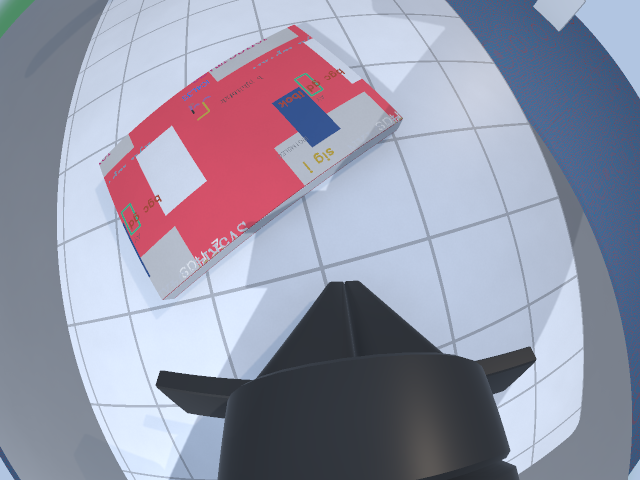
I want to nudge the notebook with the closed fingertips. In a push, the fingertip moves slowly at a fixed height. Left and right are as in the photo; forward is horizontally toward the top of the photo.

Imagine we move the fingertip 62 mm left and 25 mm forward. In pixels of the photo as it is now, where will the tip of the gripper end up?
(198, 224)

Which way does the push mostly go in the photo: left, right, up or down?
left

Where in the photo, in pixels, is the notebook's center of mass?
(232, 137)

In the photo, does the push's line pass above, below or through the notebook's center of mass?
Below it

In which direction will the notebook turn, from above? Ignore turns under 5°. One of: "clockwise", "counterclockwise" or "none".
clockwise

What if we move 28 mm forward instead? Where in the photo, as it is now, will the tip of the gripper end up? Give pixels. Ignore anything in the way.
(343, 216)
